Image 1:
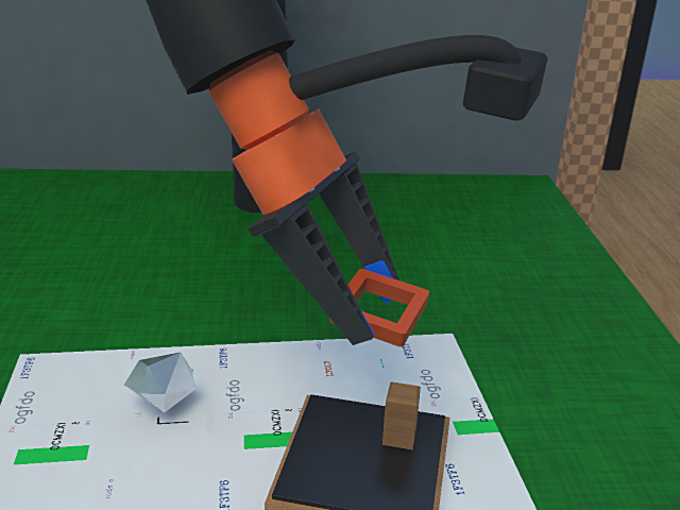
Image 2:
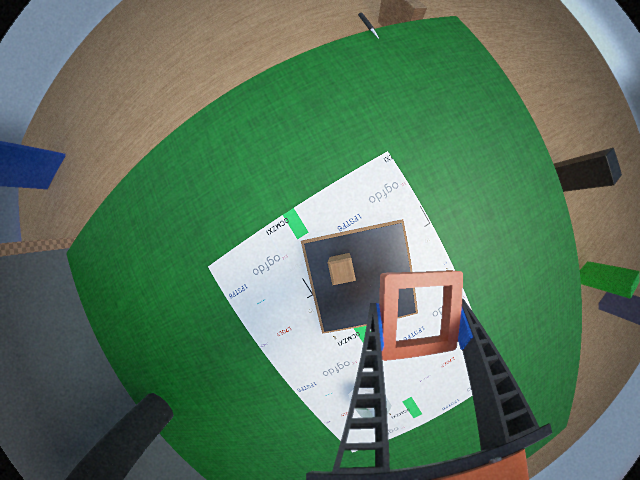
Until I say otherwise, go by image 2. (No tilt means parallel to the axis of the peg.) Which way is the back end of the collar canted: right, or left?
It's canted right.

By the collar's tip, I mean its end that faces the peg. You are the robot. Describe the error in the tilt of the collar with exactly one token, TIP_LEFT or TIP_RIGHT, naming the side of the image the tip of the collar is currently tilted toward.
TIP_LEFT

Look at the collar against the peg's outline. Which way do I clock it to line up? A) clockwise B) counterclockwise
B

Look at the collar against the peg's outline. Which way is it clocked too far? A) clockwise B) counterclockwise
A

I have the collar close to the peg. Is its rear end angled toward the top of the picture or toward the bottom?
Top

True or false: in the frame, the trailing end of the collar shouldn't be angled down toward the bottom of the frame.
False

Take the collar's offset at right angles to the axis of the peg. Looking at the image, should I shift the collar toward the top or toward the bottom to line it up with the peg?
Shift it toward the top of the image.

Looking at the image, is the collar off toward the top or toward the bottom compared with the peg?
It's off toward the bottom of the image.

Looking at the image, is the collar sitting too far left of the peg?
No

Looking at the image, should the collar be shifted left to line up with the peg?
Yes
